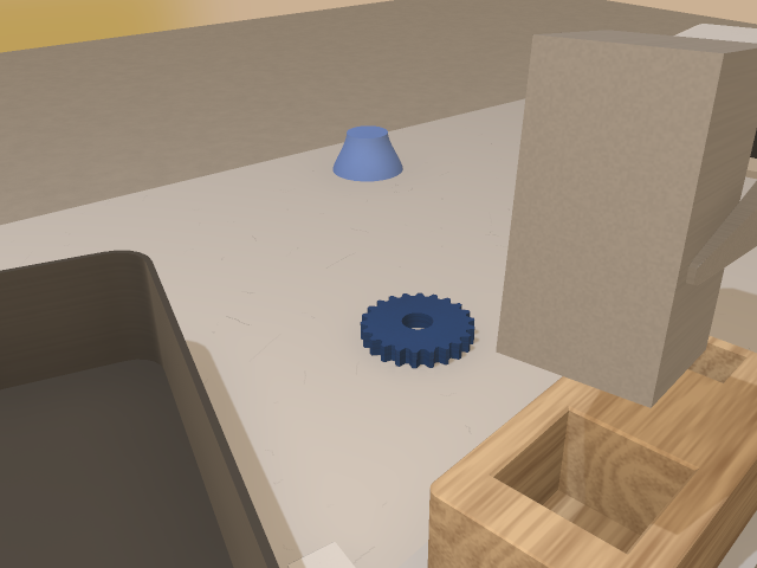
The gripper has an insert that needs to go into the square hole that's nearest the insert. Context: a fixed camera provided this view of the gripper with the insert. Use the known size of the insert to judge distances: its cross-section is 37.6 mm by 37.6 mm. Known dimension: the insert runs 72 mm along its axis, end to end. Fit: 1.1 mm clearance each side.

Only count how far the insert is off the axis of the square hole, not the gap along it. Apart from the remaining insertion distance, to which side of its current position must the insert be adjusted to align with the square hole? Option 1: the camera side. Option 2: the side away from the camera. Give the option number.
2

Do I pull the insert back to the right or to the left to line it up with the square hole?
right

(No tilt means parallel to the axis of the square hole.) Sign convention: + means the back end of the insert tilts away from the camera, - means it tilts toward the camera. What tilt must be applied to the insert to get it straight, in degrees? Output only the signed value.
-8

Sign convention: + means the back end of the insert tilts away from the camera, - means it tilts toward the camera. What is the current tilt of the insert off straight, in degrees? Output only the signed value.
+8

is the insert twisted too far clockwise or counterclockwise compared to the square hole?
counterclockwise
